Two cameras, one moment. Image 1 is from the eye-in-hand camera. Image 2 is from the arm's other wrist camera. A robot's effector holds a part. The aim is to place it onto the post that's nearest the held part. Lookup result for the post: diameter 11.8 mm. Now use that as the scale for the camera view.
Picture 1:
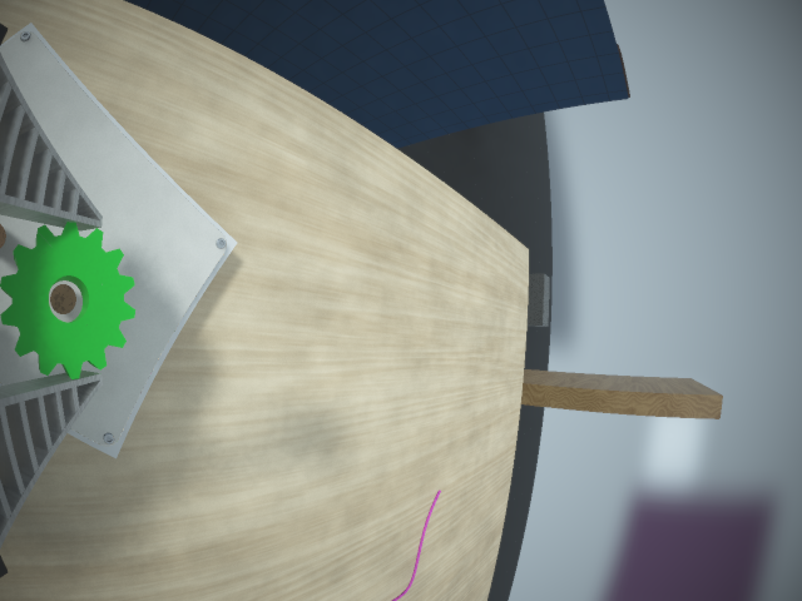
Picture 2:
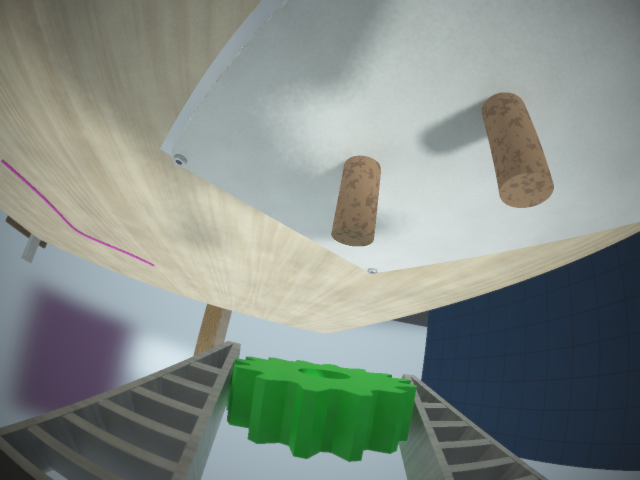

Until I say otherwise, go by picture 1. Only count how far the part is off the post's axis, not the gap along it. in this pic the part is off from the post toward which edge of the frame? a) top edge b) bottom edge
b
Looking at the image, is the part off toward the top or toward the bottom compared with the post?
It's off toward the bottom of the image.
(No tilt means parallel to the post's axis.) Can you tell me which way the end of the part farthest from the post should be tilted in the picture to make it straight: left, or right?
Left
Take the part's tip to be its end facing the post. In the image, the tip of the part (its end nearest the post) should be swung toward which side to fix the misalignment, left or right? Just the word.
right
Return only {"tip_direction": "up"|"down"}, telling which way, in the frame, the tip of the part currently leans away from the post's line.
{"tip_direction": "down"}
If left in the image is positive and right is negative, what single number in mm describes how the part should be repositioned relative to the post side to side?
+1 mm
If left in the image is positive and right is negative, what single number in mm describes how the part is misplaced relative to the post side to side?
-1 mm
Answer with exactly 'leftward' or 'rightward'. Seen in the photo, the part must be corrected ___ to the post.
leftward
